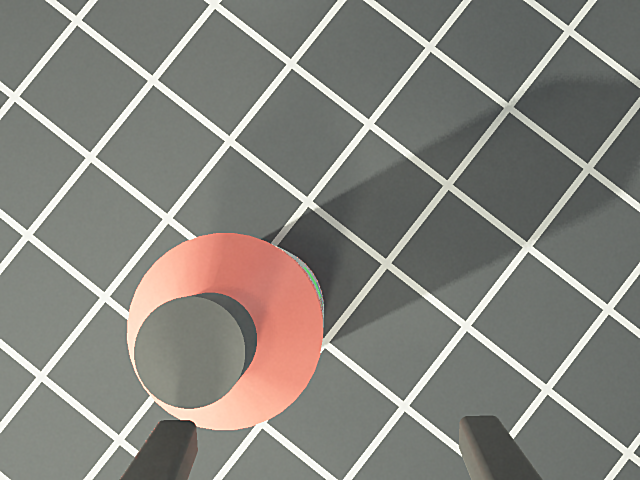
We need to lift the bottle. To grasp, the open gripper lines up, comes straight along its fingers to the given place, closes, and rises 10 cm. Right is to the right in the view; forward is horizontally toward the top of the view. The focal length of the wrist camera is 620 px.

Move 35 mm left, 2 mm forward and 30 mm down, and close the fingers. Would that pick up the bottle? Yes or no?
No

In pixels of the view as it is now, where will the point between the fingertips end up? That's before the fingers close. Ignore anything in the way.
[202, 401]

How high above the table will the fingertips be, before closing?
165 mm

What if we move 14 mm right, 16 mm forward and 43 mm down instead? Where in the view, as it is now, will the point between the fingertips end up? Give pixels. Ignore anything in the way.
[374, 343]

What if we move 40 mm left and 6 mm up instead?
[144, 444]
